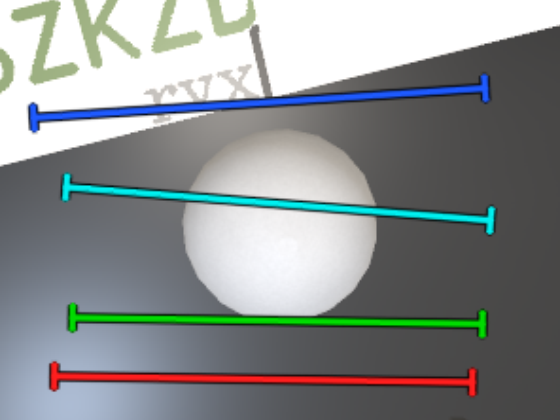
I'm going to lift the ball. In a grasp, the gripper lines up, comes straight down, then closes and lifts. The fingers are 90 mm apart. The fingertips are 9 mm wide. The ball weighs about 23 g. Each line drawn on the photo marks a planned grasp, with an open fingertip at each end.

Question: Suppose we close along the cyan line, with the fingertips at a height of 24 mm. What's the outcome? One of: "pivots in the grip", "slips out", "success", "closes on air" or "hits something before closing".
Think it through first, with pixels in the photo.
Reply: Open fingertips: (66, 187) and (490, 220)
Way in: clear.
The fingers overlap it by 17 mm from their tips.
Width at the pads: 39 mm
Once gripped, the pads press on it about 15° from head-on.
Weight: about 23 g
Center of mass: (279, 225), 5 mm horizontally from the middle of where it's gripped
The pads can hold that.
Answer: success
